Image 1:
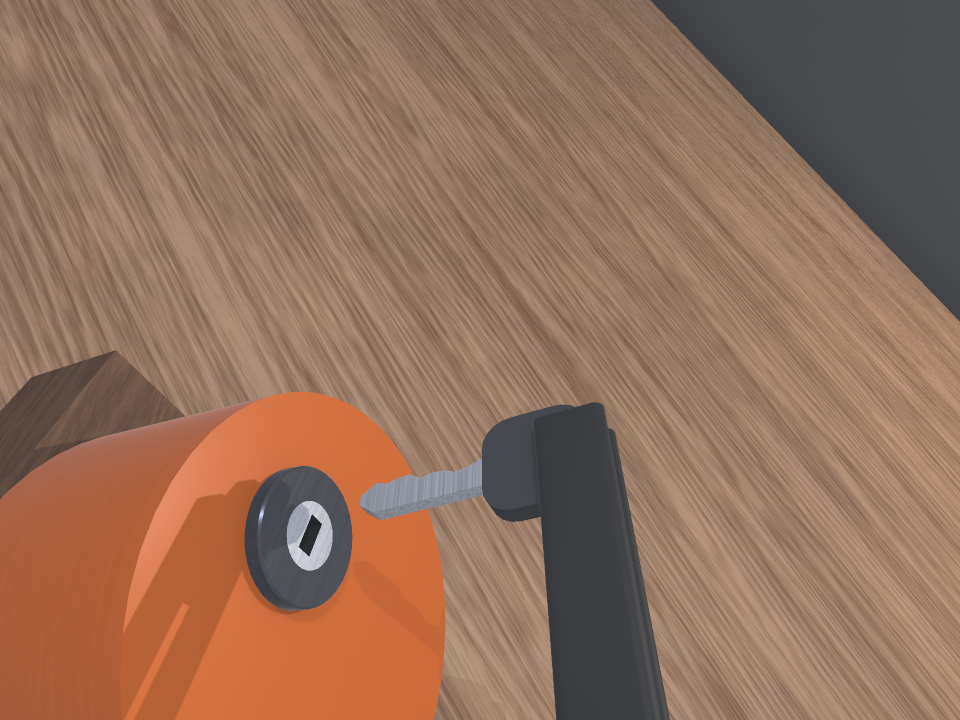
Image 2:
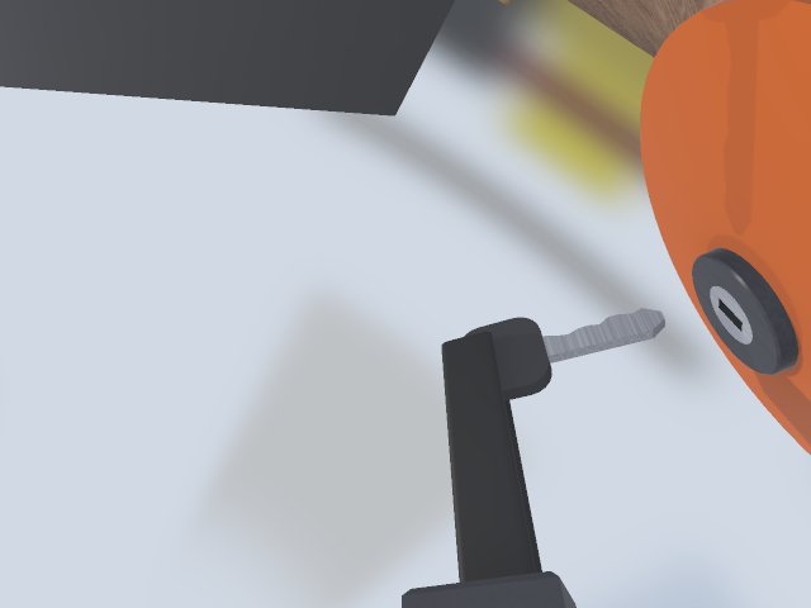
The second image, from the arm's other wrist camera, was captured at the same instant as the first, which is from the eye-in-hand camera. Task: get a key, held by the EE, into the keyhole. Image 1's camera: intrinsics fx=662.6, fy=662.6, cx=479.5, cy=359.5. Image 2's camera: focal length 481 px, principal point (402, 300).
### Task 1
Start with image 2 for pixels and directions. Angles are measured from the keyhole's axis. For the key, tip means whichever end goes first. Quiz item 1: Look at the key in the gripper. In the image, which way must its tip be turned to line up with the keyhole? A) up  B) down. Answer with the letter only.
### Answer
A
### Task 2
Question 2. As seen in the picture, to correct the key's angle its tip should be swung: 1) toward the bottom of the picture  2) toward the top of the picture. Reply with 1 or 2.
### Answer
2
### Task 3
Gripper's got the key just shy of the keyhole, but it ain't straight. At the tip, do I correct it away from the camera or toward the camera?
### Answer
Away
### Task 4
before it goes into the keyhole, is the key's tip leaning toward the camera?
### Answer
yes
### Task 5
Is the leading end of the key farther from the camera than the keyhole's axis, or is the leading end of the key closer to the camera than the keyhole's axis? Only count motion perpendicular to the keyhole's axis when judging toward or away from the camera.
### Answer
Farther
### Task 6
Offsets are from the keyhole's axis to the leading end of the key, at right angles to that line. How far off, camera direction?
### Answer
2.8 mm too far from the camera.
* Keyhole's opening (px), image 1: (310, 535)
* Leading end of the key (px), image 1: (363, 504)
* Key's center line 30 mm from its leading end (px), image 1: (520, 465)
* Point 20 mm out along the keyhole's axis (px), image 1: (403, 523)
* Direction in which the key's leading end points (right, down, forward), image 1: [-0.92, 0.28, 0.27]
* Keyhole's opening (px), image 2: (730, 314)
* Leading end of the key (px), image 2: (663, 318)
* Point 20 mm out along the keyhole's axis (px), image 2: (628, 356)
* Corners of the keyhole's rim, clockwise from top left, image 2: (718, 297), (742, 322), (741, 332), (718, 307)
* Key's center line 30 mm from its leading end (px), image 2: (517, 355)
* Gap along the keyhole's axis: 10.1 mm
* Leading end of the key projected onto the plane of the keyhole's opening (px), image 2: (713, 297)
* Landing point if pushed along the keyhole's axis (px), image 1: (319, 511)
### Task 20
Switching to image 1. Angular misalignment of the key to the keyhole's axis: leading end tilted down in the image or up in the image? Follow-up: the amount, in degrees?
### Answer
Down, 6 degrees
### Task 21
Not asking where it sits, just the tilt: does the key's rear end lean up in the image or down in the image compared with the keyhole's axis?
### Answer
Up
